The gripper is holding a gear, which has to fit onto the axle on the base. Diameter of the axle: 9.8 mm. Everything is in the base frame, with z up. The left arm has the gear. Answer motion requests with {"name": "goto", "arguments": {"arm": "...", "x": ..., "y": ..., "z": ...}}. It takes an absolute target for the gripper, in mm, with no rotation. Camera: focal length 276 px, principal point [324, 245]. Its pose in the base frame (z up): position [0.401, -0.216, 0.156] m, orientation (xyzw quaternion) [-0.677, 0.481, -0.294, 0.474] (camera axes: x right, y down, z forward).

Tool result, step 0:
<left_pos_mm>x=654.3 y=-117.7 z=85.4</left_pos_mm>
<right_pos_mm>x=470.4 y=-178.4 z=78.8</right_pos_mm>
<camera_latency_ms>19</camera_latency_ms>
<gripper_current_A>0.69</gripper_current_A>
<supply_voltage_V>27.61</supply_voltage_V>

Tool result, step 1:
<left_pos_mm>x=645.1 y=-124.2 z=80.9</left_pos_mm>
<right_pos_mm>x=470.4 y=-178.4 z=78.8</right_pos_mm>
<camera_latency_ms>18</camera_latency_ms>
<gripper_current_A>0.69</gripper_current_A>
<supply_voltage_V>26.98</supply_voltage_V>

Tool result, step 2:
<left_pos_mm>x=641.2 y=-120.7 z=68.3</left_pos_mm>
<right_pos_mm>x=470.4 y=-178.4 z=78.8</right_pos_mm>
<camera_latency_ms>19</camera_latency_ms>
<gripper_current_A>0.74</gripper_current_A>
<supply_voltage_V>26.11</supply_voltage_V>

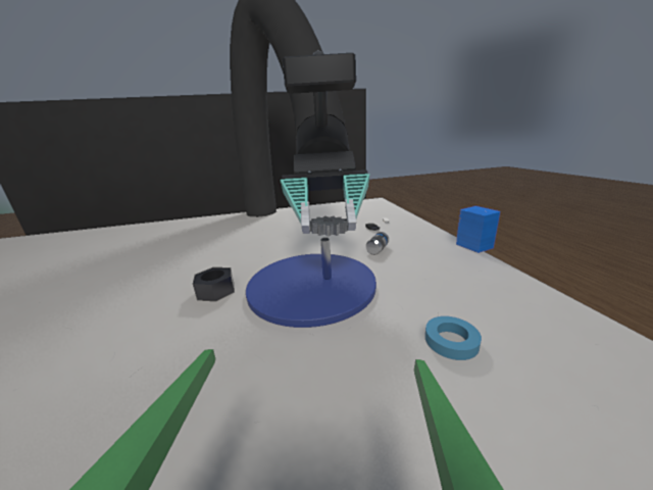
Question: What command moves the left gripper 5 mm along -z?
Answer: {"name": "goto", "arguments": {"arm": "left", "x": 641.2, "y": -120.7, "z": 63.3}}
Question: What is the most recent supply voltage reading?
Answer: 26.11 V
